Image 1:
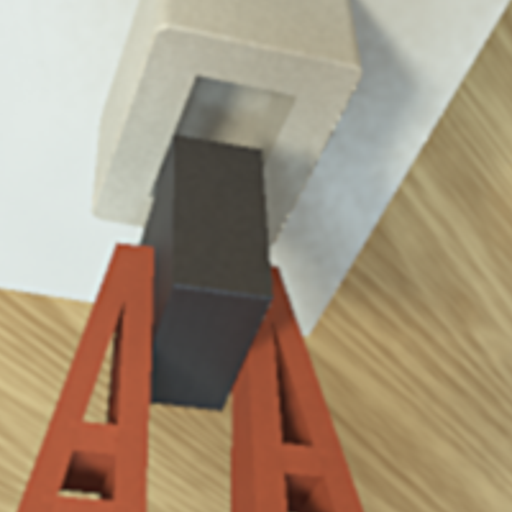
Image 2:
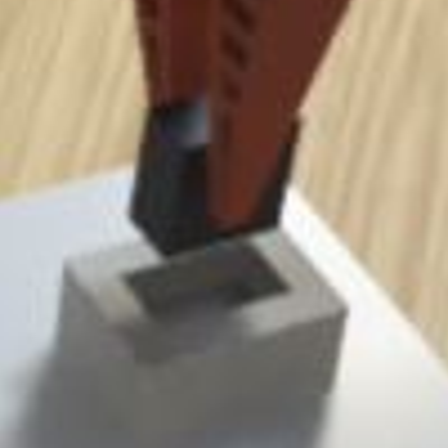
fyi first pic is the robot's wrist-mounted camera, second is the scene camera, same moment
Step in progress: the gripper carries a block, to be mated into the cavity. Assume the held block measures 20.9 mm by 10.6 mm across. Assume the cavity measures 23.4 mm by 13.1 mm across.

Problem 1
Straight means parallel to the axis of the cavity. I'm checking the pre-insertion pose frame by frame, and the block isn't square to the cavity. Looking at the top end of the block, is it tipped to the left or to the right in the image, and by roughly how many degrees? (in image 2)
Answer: To the right, about 2°
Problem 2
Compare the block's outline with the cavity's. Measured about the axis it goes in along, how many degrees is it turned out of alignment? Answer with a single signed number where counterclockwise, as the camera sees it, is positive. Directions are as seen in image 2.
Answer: +2 degrees
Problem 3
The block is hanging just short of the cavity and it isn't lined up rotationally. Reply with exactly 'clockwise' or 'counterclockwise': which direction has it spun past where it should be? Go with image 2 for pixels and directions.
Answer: counterclockwise
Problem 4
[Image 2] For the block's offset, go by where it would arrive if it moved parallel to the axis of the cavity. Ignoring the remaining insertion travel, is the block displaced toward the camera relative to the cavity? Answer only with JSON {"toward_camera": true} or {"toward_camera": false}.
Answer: {"toward_camera": false}
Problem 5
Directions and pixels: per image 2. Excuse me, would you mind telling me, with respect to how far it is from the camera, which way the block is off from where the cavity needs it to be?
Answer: Too far from the camera
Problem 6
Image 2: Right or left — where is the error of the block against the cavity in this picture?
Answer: Left
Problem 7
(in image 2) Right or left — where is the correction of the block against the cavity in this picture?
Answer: Right
